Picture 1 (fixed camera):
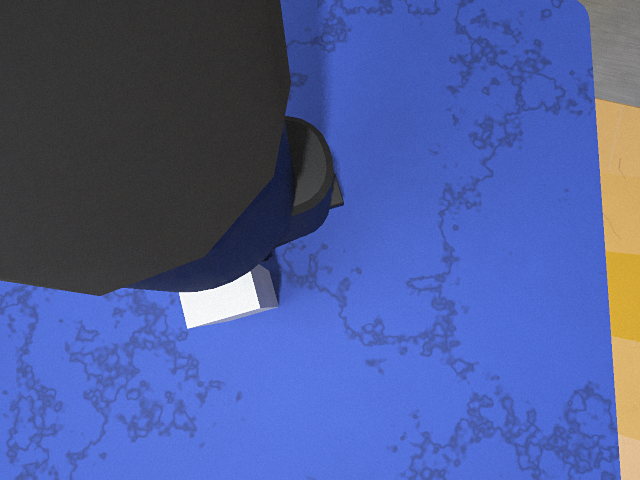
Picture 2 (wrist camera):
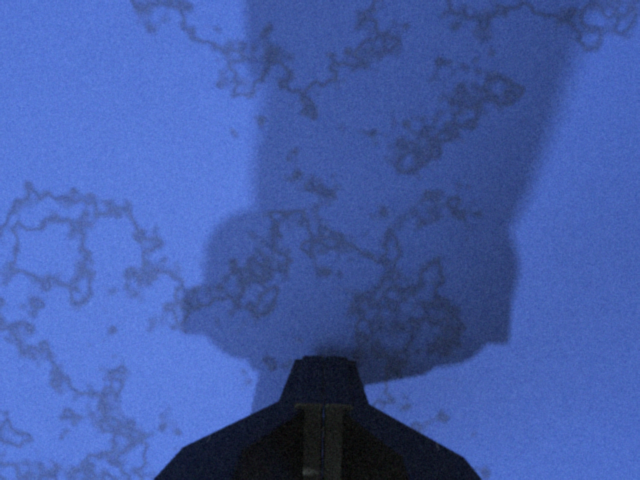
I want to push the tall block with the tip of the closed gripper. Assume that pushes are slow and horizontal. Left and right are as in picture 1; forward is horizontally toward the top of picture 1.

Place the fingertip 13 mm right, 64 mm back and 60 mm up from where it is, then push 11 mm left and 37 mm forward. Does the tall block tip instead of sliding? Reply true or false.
true
